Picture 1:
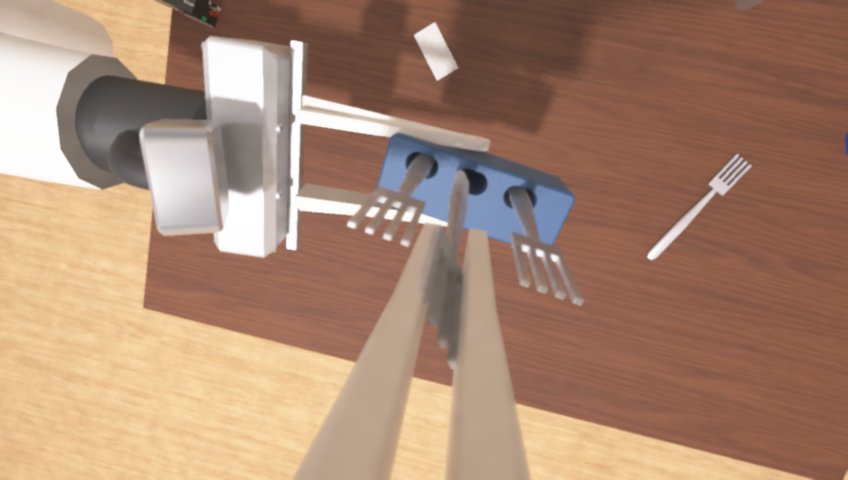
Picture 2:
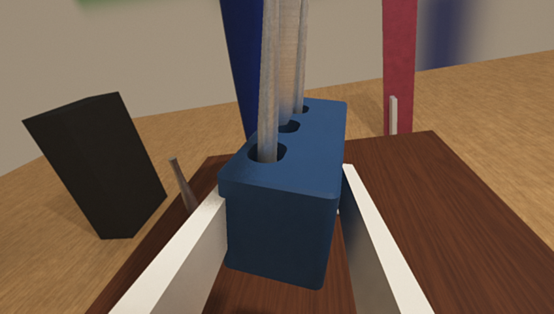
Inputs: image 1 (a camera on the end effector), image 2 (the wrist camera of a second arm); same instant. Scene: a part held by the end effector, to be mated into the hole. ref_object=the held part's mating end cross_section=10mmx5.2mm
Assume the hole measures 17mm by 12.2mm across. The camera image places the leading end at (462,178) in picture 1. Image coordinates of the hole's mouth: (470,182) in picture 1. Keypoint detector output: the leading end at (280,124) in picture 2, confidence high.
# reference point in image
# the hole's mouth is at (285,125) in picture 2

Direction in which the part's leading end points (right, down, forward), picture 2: [-0.04, 0.89, 0.46]

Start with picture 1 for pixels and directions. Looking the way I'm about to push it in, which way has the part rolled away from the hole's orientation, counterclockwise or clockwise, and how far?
Clockwise, 48°.

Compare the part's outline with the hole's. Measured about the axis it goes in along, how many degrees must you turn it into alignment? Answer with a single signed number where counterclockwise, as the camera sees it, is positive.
+48 degrees
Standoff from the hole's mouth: 2.2 mm

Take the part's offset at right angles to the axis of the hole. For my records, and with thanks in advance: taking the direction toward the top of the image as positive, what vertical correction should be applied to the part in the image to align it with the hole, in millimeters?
-2.3 mm

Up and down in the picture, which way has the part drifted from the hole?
Up
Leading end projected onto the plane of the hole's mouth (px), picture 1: (462,177)

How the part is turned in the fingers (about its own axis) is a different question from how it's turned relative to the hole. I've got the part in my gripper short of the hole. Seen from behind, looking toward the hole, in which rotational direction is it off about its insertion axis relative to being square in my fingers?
Counter-clockwise

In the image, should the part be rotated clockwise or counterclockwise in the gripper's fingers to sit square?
clockwise
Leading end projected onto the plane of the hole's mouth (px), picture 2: (280,129)
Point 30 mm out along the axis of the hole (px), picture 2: (289,49)
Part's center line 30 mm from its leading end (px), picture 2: (284,43)
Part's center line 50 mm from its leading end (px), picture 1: (457,209)
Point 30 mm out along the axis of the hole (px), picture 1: (469,199)
